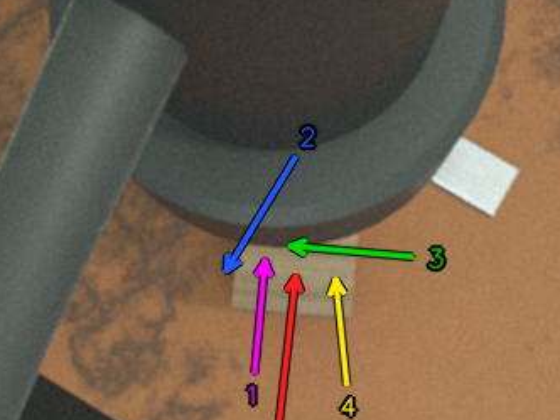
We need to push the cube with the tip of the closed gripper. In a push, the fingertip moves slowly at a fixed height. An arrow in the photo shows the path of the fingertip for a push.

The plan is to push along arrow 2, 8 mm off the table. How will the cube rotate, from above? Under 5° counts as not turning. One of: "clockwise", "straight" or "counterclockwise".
counterclockwise
